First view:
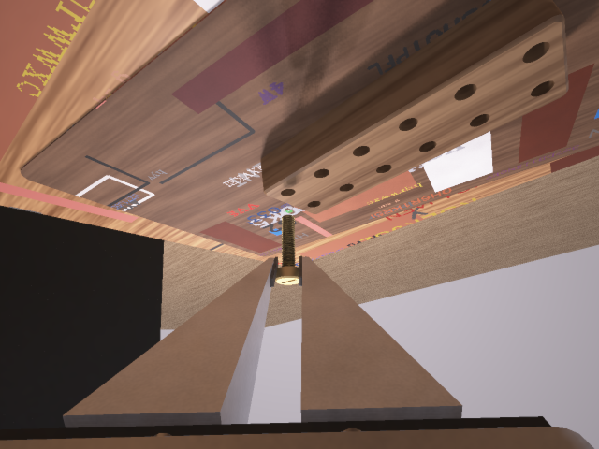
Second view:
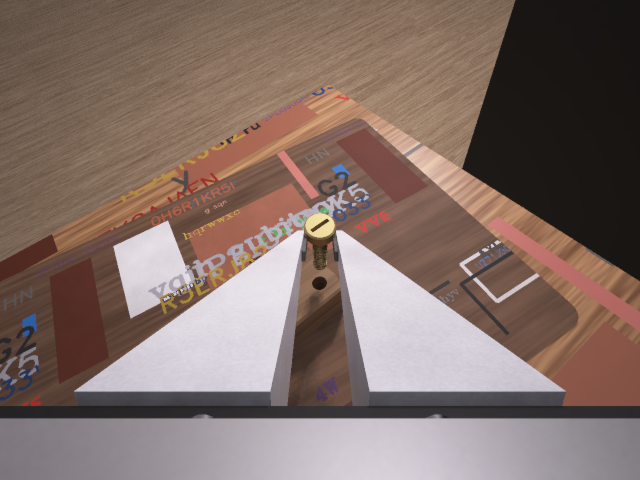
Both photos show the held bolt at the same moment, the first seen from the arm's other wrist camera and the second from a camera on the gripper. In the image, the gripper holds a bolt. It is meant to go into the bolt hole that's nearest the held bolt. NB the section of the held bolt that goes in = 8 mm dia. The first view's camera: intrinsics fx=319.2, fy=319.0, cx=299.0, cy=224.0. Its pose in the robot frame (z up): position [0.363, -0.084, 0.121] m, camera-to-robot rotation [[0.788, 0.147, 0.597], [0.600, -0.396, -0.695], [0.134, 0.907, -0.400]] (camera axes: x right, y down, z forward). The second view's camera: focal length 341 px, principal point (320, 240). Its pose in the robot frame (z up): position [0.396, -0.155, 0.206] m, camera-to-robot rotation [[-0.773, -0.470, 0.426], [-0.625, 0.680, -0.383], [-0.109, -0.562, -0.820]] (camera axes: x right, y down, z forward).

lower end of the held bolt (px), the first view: (288, 217)
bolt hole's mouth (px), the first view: (288, 192)
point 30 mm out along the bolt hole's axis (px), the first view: (294, 238)
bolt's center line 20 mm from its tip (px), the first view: (288, 248)
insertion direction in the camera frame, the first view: [-0.13, -0.91, 0.40]
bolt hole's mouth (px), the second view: (319, 283)
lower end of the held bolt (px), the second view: (320, 264)
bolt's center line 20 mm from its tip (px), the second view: (320, 246)
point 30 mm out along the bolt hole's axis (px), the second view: (313, 256)
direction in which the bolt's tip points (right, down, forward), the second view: [0.00, 0.53, 0.85]
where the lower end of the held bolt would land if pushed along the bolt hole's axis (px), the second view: (322, 276)
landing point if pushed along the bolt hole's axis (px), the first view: (285, 196)
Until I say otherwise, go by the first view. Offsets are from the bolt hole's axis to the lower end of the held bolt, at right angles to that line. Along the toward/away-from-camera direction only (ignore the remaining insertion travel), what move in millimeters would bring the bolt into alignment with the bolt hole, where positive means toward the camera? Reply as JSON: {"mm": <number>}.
{"mm": 4}
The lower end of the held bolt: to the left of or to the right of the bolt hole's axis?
left
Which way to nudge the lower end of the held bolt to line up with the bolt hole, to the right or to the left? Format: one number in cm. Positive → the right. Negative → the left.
+0.2
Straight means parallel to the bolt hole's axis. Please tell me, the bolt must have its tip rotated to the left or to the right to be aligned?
To the left.
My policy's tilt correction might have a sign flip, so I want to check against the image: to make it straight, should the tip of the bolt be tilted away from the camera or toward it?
The tip should be tilted toward the camera.
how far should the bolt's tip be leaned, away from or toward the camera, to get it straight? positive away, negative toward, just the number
-3°
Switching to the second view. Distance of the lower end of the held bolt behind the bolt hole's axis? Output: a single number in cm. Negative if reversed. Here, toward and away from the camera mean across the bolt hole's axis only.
+0.4
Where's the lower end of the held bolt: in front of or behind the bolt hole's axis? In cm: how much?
behind, 0.4 cm
